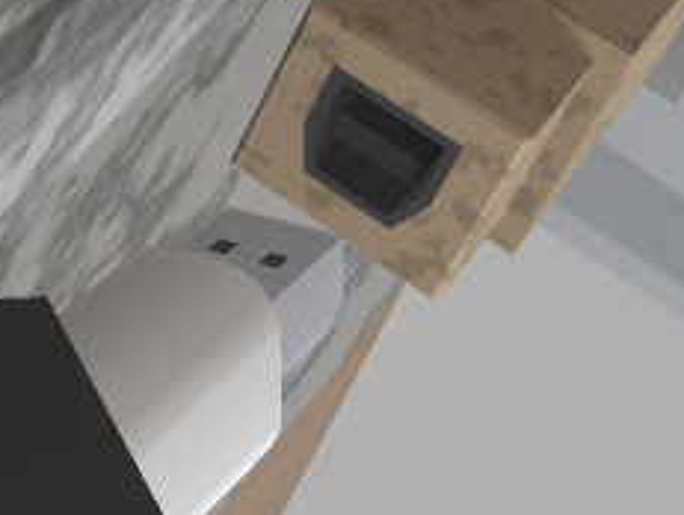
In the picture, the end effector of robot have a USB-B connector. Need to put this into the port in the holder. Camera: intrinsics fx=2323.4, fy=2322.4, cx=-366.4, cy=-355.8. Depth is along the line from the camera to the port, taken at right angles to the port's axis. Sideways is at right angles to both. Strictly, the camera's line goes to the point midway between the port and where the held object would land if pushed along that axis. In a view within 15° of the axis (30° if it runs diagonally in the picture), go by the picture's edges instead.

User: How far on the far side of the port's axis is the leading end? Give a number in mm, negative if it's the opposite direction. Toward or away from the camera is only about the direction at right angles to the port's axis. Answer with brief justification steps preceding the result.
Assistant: Leading end at (287, 271), port at (371, 153)
Gap along the axis ≈ 15.3 mm
Pushed straight in, it lands at (379, 168)
Its miss has a component of 6.7 px further from the camera
Scale that way ≈ 11.39 px/mm
Offset = 6.7 / 11.39 = 0.6 mm
Answer: 0.6

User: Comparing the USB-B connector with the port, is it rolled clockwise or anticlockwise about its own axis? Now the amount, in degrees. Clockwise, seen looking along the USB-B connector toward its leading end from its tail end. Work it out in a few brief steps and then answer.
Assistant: Across its leading end, its midline runs from (231, 255) to (345, 286)
Matched to the port, that would run from (236, 233) to (339, 309)
So it's rolled about 26° anticlockwise
Answer: 26 degrees anticlockwise

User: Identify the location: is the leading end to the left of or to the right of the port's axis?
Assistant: Right

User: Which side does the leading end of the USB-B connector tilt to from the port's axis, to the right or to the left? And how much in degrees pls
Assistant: 4 degrees right

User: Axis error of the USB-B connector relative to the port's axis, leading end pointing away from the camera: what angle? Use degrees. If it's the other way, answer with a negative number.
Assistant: 4

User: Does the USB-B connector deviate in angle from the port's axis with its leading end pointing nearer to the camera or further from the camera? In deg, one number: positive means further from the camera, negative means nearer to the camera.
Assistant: 4
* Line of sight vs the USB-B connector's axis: 36 degrees
